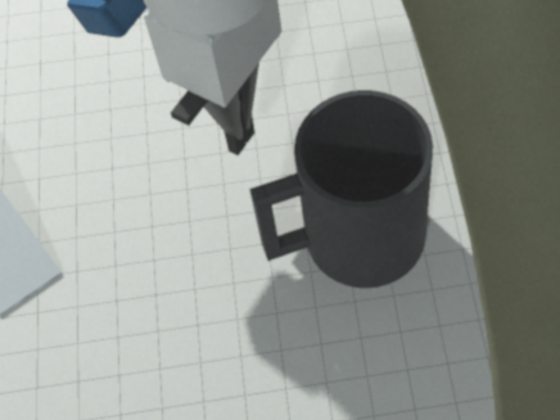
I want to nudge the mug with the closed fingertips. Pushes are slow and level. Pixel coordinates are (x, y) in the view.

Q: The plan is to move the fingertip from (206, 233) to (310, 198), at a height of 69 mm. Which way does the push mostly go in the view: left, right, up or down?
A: right

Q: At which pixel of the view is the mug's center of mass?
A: (355, 201)

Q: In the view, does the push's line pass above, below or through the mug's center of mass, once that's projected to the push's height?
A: Through it

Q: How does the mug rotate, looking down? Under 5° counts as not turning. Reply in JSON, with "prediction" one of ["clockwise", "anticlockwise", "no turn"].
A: {"prediction": "no turn"}
